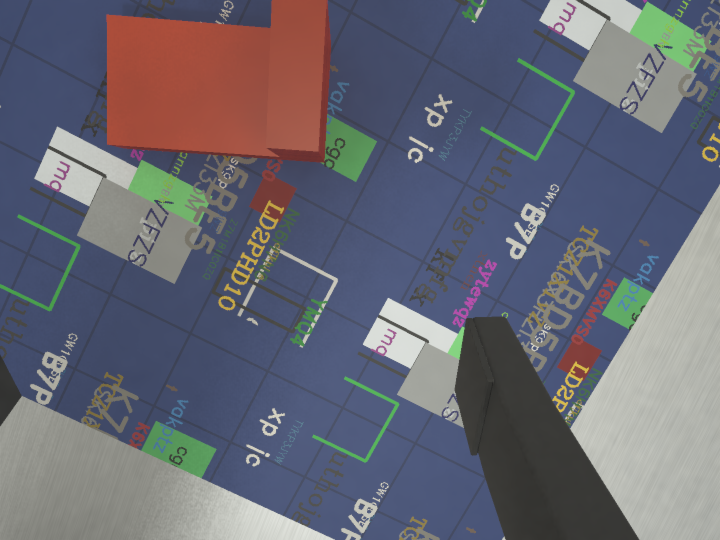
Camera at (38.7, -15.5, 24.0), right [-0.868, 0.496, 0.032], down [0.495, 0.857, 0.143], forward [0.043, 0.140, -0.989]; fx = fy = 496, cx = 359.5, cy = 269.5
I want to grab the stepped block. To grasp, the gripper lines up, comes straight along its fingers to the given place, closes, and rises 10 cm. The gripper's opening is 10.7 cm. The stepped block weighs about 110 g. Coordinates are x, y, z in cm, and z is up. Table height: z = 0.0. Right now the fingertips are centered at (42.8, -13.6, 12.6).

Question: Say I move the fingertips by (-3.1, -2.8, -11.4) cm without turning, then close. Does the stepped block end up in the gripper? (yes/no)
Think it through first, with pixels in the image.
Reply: Open fingertips: (195, 194) and (432, 193)
Their height above the table: 1.2 cm
Way in: clear.
Between the pads: nothing. They close 0.5 cm to the side of it.
Answer: no

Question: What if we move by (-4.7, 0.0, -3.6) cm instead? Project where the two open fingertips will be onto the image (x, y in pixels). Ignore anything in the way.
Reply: (217, 245) and (566, 243)

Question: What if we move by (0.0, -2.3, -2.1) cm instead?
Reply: (6, 264) and (403, 262)

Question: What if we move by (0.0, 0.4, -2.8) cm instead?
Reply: (78, 341) and (444, 337)
